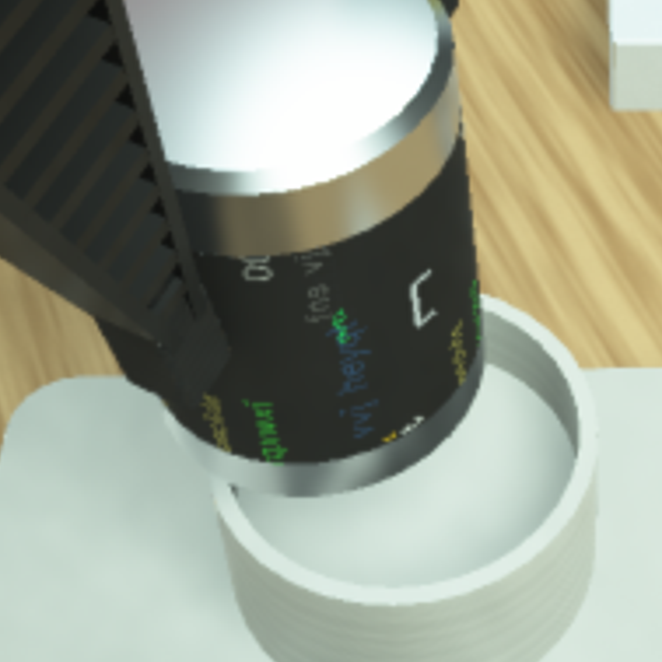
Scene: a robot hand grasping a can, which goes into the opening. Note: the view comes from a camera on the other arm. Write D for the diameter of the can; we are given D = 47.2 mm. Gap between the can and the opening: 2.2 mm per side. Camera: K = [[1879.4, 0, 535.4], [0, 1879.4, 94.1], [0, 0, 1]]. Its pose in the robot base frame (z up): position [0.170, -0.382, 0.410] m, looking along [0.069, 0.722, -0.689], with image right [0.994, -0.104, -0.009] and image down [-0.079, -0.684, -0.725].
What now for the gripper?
Move the can 10.2 mm right and 7.3 mm to the near side. Then slide it straight in.
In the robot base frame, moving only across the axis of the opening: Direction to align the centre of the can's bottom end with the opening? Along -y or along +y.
-y
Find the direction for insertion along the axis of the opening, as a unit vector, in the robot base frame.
[0.00, 0.00, -1.00]
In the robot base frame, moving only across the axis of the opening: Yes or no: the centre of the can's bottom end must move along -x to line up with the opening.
No
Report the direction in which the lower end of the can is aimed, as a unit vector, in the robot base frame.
[0.04, -0.03, -1.00]
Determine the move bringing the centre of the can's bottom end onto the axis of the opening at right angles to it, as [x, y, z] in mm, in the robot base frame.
[10.6, -6.7, 0.0]
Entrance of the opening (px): (402,432)
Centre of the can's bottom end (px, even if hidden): (324,370)
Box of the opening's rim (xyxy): [224, 297, 578, 586]
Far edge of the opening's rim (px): (384,298)
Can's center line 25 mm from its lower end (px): (301,252)
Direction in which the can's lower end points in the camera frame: [0.05, 0.74, 0.67]
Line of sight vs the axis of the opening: 37°
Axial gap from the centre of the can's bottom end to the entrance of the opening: 7.5 mm
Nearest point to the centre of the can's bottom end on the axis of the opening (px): (399,400)
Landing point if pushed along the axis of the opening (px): (328,401)
